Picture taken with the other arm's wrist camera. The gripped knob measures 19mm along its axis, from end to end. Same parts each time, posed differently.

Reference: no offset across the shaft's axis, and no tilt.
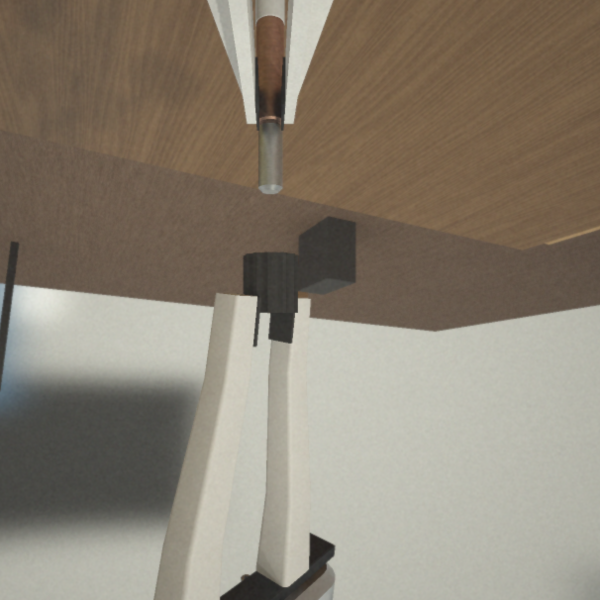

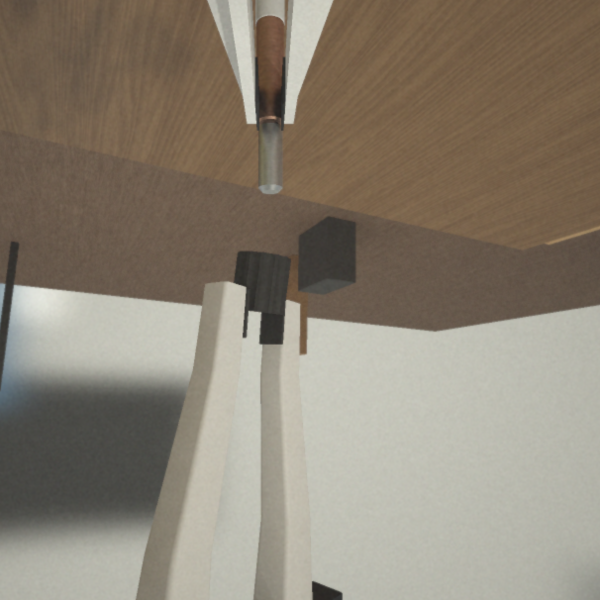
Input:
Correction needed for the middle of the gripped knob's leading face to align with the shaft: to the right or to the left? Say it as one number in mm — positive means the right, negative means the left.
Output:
2
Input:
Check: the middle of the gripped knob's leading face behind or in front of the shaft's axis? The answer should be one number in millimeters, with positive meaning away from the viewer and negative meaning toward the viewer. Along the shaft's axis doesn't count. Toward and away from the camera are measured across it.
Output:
2
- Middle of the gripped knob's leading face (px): [264, 255]
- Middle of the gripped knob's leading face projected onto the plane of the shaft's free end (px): [264, 194]
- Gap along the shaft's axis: 21 mm

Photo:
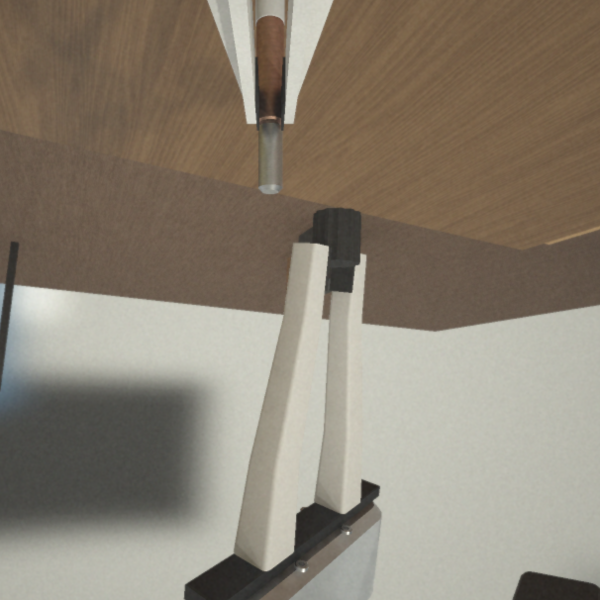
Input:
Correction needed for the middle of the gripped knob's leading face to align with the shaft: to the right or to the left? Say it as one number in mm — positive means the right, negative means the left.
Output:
-24
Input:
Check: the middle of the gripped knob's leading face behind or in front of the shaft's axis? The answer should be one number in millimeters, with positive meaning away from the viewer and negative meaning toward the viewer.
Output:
25
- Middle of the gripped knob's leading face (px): [337, 214]
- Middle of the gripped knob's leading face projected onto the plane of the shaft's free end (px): [337, 207]
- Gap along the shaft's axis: 3 mm

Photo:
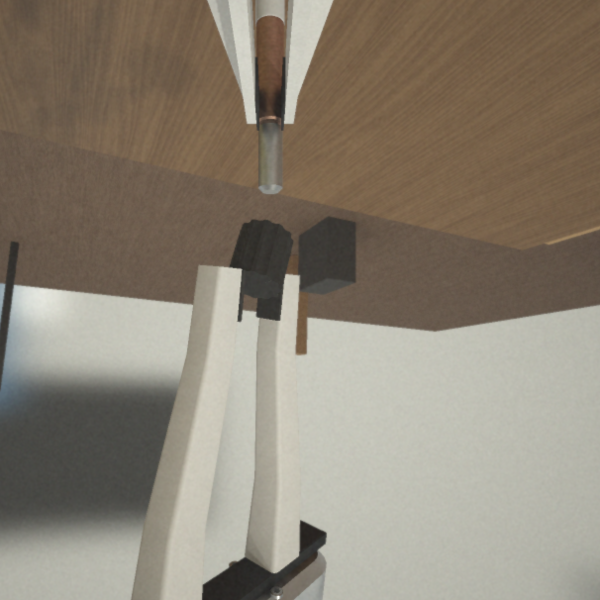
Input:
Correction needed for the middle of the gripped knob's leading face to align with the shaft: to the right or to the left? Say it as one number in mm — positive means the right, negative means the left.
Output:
1
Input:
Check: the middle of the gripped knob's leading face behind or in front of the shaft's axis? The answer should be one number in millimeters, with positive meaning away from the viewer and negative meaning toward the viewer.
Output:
1
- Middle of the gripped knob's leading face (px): [266, 236]
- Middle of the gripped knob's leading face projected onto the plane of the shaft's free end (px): [266, 192]
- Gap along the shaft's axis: 14 mm

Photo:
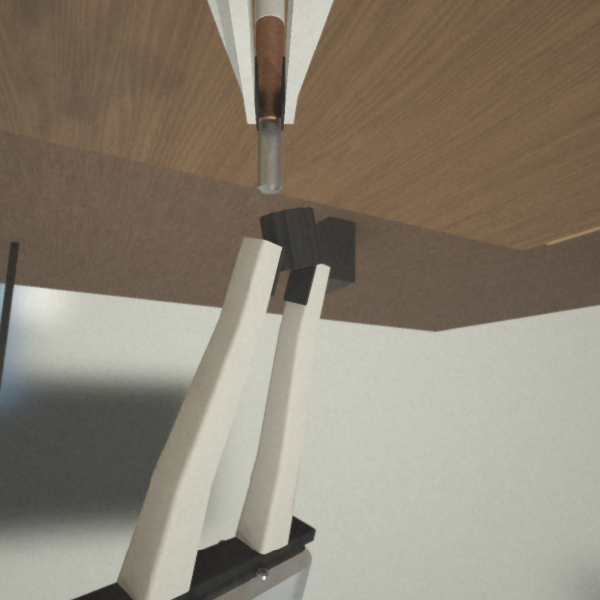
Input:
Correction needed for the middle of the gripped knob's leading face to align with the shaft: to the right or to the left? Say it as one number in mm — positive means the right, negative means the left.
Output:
-5
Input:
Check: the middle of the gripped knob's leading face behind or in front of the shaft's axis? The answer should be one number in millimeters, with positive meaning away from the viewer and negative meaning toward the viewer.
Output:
3
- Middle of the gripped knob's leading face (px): [286, 213]
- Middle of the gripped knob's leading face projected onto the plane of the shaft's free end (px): [286, 194]
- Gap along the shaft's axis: 6 mm

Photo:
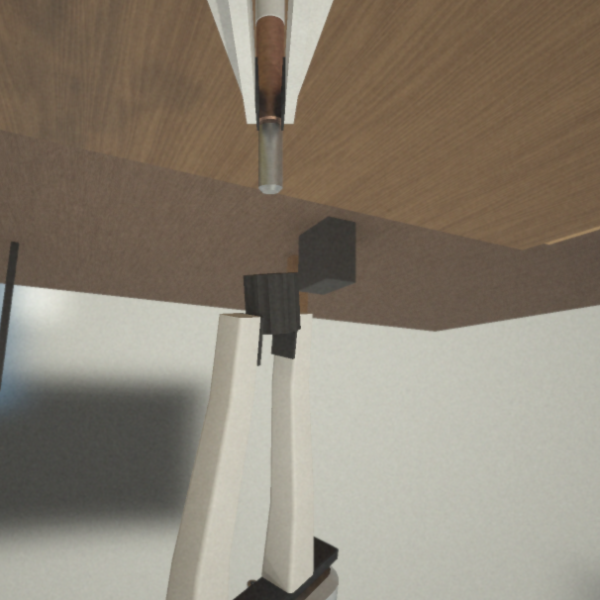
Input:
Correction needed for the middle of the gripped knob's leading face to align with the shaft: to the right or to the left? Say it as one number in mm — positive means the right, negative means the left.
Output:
0
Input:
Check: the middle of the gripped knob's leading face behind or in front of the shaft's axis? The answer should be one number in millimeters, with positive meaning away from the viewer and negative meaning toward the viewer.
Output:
0
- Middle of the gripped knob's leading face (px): [270, 273]
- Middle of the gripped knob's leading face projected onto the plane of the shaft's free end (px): [270, 192]
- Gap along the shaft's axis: 27 mm

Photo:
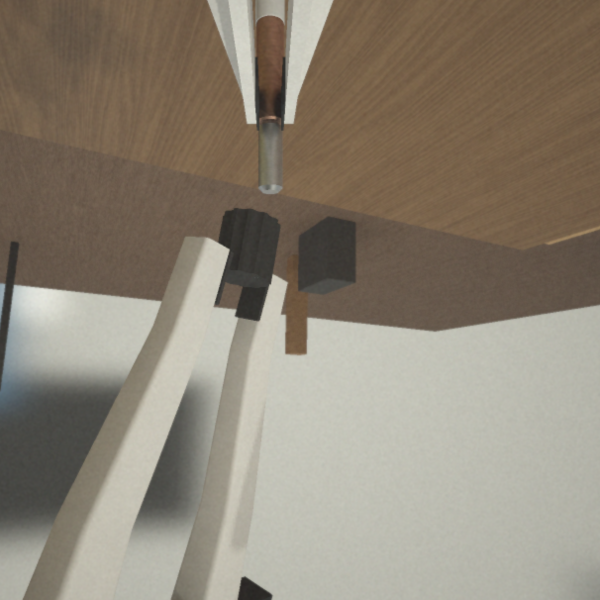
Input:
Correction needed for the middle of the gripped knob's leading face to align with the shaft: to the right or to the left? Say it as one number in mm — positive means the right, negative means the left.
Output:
6
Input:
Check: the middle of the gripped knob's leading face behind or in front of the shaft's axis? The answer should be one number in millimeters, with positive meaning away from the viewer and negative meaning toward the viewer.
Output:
-8
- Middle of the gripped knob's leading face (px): [252, 221]
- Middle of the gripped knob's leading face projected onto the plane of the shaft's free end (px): [251, 184]
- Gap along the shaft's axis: 11 mm

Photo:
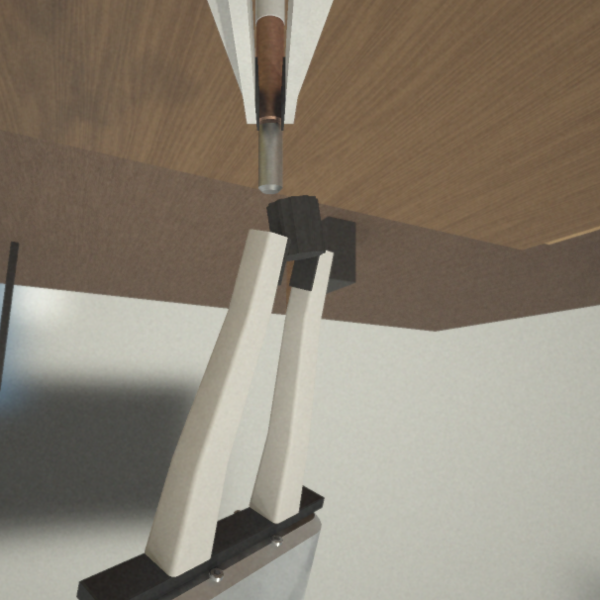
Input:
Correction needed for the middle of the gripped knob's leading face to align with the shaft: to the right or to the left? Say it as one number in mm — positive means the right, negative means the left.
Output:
-7
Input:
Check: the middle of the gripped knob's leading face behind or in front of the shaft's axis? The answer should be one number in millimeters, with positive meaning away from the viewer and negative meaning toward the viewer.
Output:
9
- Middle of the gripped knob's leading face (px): [291, 203]
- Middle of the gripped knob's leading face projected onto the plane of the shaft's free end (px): [291, 198]
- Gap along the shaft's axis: 2 mm
